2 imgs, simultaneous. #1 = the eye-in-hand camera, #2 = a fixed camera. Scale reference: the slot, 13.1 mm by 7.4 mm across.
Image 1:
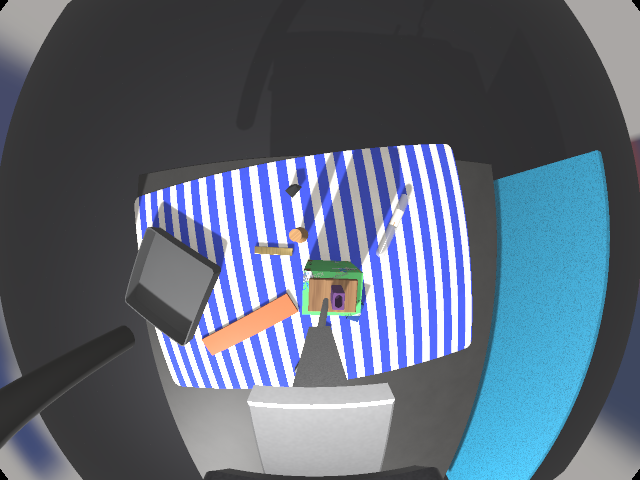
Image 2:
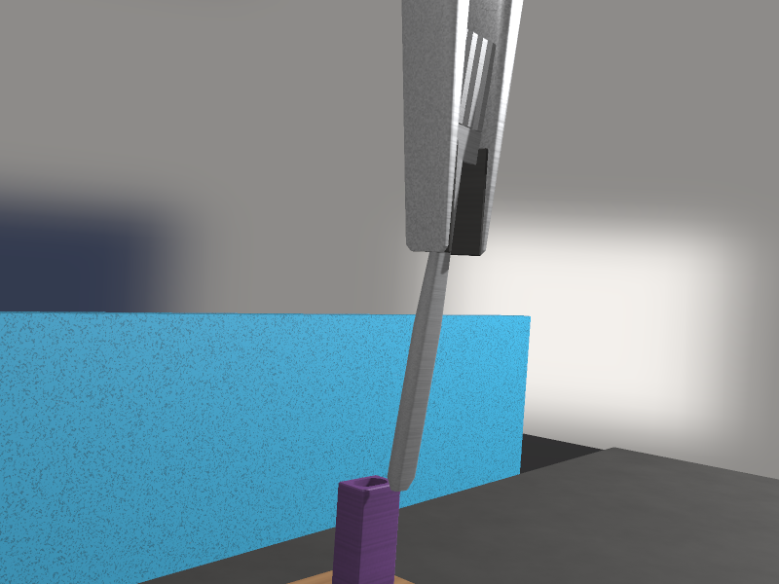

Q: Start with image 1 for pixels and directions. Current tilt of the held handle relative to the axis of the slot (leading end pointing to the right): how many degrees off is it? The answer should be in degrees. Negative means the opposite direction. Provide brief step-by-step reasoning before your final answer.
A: Leading end at (326, 301)
50 mm back along its center line: (322, 321)
If it were straight, that would be at (328, 318)
The difference has a component of 6.5 px to the left
At about 1.28 px/mm, that's 6.5 / 1.28 = 5.1 mm
Its rear end leans asin(5.1 / 50) = 6° that way, so its leading end points to the right
=> 6
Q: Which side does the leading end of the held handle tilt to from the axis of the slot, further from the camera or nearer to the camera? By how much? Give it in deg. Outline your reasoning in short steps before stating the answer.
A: Leading end at (326, 301)
50 mm back along its center line: (322, 321)
If it were straight, that would be at (328, 318)
The difference has a component of 1.9 px further from the camera
At about 1.18 px/mm, that's 1.9 / 1.18 = 1.6 mm
Its rear end leans asin(1.6 / 50) = 2° that way, so its leading end points nearer to the camera
=> 2° nearer
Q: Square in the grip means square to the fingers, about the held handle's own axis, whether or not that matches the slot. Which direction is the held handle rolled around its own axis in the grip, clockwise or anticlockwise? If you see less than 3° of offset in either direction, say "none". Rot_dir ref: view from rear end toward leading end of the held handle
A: none
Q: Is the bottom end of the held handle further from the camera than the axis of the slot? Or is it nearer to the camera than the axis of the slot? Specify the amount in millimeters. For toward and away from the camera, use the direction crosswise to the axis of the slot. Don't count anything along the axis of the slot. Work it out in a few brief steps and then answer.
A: Image 1: leading end at (326, 301), slot at (338, 301)
Image 2: leading end at (398, 489), slot at (369, 482)
Let g be the gap along the axis, d the offset away from image 1's camera, and s the offset to the right in image 1
s ≈ -12.1 mm
In image 1 it looks -3.3 mm out along the axis: 0.28 g + 0.96 d + 0.08 s = -3.3
In image 2 it looks -1.7 mm out along the axis: 0.97 g + 0.22 d + 0.12 s = -1.7
Solving: g = 0.3 mm, d = -2.5 mm
=> 2.5 mm nearer
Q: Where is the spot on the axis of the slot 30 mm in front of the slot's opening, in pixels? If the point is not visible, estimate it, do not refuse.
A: (341, 310)
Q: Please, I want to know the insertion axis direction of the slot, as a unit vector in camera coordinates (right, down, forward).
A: [-0.01, -0.02, 1.00]
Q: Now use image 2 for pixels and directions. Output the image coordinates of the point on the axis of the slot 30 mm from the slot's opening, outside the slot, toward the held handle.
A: (376, 389)
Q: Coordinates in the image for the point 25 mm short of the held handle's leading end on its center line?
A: (412, 411)
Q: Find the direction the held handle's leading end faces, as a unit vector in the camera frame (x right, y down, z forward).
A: [-0.17, 0.98, 0.04]
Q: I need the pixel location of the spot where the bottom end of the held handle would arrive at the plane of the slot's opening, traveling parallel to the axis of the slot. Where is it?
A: (398, 490)
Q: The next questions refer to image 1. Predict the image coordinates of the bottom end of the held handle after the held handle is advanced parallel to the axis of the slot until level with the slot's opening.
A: (326, 301)
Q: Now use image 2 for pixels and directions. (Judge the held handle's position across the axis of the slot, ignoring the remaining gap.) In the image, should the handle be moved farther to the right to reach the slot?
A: No
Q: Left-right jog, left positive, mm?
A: 9.3 mm
